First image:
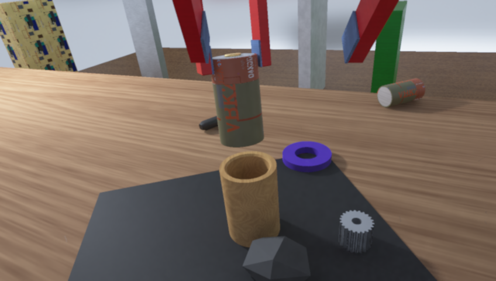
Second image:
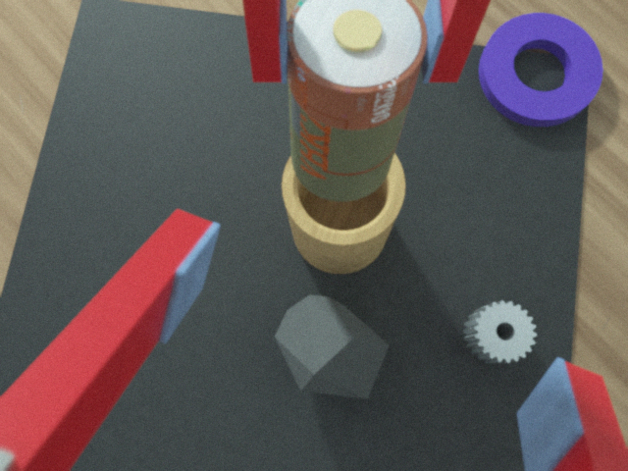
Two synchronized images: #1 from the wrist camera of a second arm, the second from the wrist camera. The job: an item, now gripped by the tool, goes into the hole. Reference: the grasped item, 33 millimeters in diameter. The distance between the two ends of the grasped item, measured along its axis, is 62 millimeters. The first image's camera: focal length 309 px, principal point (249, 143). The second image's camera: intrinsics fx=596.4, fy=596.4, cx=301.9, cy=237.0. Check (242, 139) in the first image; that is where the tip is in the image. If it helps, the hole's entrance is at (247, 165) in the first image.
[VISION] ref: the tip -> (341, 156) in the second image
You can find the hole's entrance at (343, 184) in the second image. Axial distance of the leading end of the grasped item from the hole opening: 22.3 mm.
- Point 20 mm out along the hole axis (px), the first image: (245, 143)
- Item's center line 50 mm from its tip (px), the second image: (353, 61)
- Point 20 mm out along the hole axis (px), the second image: (344, 166)
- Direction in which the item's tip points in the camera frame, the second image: [0.00, 0.35, 0.94]
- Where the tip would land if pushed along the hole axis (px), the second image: (339, 177)
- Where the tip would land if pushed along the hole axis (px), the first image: (245, 164)
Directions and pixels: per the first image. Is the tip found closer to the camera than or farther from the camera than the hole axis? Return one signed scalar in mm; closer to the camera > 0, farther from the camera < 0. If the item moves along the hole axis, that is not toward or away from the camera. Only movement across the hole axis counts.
-2.1
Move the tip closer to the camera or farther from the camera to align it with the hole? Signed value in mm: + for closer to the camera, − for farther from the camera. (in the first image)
2.1
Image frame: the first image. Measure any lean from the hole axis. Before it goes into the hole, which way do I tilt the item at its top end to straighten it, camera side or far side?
Camera side
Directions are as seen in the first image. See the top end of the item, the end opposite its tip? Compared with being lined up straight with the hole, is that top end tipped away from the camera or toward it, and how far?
Away from the camera, 8 degrees.
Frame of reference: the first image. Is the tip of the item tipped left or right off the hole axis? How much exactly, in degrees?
0°
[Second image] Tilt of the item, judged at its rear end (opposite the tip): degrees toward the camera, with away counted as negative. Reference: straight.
-8°
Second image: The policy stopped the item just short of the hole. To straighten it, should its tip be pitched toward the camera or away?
Its tip should be pitched away from the camera.
